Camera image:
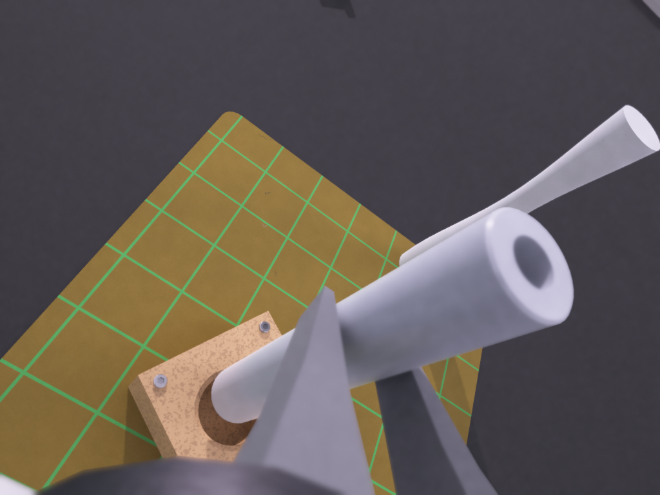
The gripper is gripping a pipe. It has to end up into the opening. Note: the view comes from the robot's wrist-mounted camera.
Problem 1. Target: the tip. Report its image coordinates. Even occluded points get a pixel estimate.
(238, 393)
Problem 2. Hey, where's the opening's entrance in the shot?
(234, 408)
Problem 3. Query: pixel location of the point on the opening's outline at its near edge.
(202, 424)
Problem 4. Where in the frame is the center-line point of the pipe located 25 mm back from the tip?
(267, 380)
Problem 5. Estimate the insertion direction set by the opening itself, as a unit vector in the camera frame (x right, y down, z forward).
[-0.49, 0.42, 0.76]
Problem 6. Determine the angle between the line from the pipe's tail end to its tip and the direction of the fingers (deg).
52
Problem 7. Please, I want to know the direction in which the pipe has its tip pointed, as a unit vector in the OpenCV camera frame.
[-0.52, 0.40, 0.75]
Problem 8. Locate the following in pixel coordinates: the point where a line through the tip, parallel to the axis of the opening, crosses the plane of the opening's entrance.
(231, 397)
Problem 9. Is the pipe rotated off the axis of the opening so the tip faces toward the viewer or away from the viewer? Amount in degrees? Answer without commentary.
1° toward
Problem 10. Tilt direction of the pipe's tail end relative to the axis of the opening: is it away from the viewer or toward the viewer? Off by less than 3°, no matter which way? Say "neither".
neither
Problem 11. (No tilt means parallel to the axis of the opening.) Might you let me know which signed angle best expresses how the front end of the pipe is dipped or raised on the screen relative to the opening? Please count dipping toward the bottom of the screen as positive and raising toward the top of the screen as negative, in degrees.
-2°
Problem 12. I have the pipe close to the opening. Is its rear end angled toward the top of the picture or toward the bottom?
Bottom
